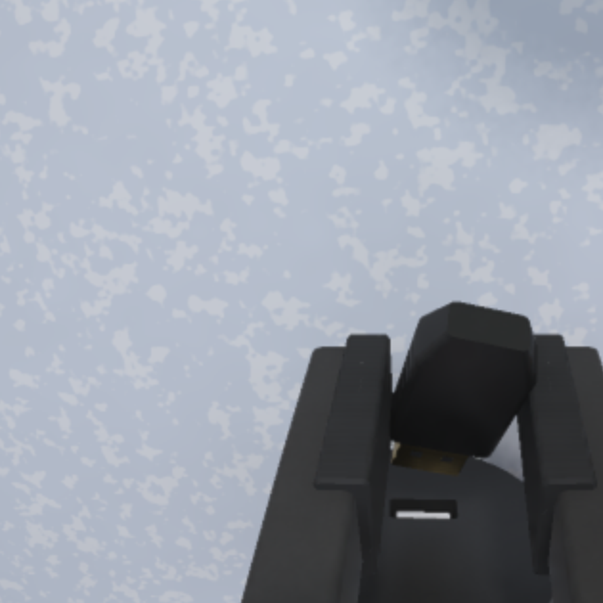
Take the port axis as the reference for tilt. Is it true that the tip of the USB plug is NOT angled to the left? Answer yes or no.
no

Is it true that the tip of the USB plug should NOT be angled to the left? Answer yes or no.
yes

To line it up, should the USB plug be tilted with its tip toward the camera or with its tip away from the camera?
Tilt it 23.6° with its tip toward the camera.

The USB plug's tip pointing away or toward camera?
away
